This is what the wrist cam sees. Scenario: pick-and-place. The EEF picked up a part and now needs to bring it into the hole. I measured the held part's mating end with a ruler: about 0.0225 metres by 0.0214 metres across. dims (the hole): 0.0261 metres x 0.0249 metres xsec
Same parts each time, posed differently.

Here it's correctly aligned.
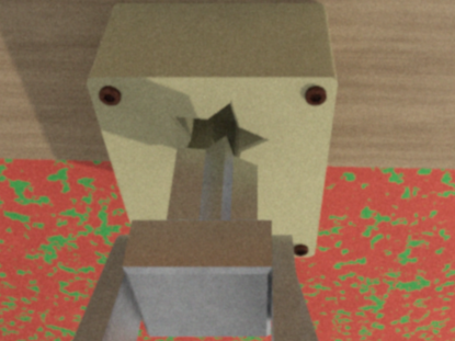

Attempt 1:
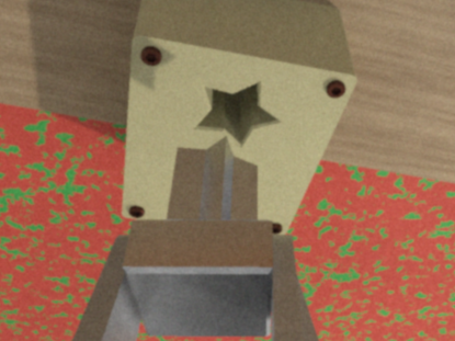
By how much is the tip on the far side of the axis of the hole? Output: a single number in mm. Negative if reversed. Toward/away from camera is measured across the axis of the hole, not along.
-3.1

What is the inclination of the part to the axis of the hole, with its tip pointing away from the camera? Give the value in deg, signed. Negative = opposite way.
0.5

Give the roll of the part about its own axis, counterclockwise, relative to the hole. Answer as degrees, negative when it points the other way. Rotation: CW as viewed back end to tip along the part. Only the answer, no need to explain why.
13.1

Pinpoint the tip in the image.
(215, 165)

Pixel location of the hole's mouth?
(235, 114)

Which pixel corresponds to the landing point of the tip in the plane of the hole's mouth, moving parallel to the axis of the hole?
(217, 106)

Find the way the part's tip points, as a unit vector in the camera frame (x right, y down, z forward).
[0.00, -0.76, 0.65]

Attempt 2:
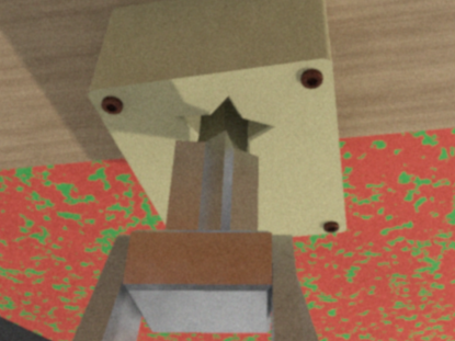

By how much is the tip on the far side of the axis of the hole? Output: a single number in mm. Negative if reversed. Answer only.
-4.1

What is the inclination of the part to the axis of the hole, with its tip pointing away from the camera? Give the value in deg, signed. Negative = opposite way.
-4.5

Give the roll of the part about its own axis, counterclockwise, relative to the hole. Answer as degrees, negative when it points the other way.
-10.1

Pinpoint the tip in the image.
(214, 156)

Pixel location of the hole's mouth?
(223, 132)

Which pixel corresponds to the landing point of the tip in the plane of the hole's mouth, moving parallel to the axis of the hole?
(217, 122)

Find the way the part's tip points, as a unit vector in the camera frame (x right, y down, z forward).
[0.01, -0.85, 0.53]

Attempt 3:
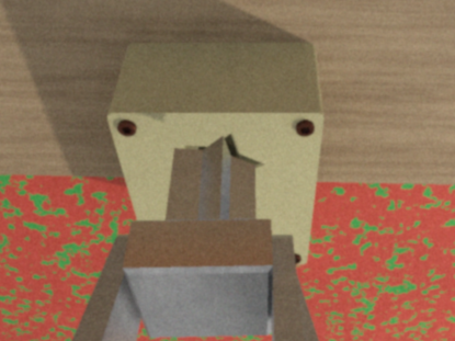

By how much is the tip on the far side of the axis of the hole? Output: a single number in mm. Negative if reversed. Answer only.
-19.8

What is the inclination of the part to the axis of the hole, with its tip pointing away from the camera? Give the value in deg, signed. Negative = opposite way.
0.2

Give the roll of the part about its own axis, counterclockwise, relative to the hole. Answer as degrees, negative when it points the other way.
0.0

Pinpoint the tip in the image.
(212, 165)

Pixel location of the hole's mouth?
(219, 164)

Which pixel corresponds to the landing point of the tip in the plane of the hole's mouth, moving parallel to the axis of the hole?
(216, 118)

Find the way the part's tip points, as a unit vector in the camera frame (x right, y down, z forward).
[-0.02, -0.75, 0.66]

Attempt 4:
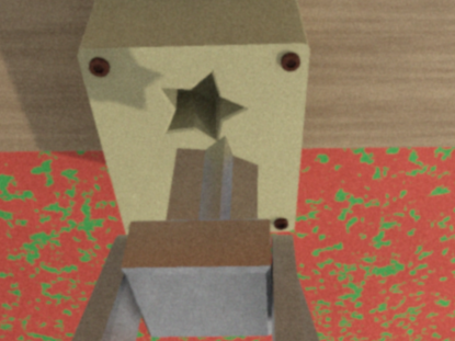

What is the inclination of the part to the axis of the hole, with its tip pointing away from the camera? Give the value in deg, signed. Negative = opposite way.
-3.6

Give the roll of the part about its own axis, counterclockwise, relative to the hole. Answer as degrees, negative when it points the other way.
2.2

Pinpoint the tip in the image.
(215, 165)

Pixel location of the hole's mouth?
(200, 110)

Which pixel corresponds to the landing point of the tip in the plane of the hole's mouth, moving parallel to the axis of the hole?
(214, 110)

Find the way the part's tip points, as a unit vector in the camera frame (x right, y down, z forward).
[0.00, -0.76, 0.65]

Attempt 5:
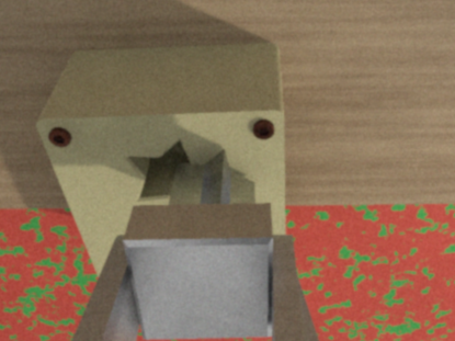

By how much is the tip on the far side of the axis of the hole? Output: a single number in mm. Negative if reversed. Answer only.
-2.4

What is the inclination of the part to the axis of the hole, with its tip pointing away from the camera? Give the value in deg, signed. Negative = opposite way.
8.3

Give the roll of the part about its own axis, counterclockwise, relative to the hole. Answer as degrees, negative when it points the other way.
-2.2

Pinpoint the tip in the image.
(213, 183)

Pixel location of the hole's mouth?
(171, 178)

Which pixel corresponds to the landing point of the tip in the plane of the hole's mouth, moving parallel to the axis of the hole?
(213, 177)

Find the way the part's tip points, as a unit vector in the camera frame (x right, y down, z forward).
[-0.03, -0.57, 0.82]

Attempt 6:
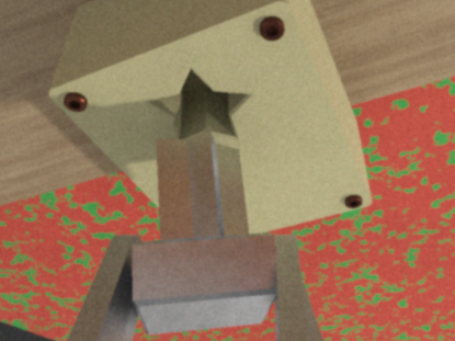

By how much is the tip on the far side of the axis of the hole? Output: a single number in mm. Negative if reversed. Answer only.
6.1

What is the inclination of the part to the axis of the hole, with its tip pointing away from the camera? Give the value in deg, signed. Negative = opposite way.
-11.2

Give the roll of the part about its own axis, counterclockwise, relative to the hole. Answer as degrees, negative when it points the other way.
-28.7

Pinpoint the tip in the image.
(194, 151)

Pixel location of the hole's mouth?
(200, 111)

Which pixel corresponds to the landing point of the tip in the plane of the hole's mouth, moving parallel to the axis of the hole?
(196, 127)

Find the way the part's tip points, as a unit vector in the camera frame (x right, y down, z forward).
[-0.12, -0.89, 0.43]

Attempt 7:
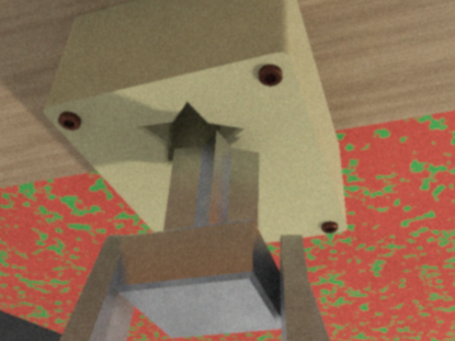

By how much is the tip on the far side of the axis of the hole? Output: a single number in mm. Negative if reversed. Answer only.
1.7

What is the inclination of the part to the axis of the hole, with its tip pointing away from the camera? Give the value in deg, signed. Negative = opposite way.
0.1

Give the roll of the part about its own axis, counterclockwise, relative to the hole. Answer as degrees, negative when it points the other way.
-2.6

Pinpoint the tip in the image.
(217, 159)

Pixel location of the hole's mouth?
(192, 139)

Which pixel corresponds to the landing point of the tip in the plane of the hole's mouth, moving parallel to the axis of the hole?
(218, 146)

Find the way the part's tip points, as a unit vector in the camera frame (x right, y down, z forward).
[0.01, -0.82, 0.57]
